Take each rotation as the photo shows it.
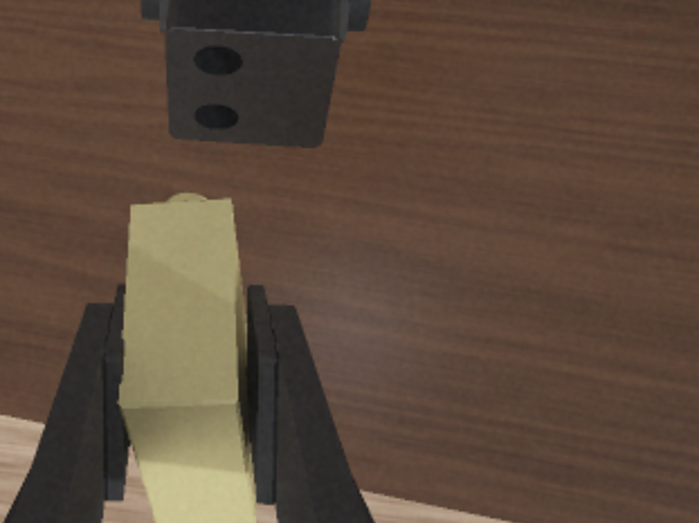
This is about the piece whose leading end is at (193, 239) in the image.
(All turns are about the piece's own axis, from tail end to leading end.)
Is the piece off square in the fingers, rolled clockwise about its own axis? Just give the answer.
No
